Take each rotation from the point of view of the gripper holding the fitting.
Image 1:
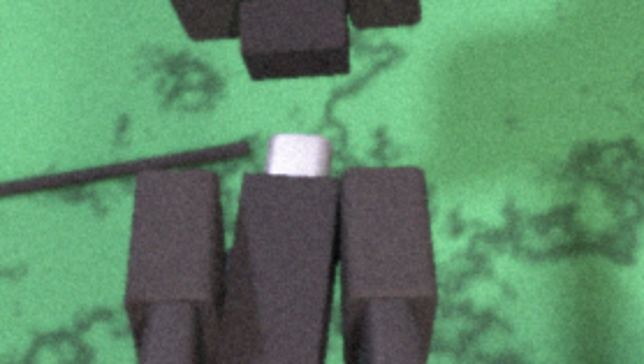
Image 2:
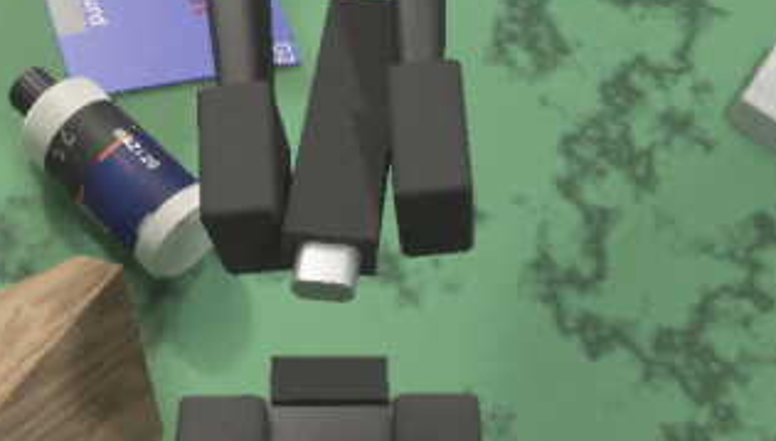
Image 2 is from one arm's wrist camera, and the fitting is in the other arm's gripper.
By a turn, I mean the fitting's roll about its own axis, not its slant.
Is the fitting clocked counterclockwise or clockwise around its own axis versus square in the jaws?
counterclockwise
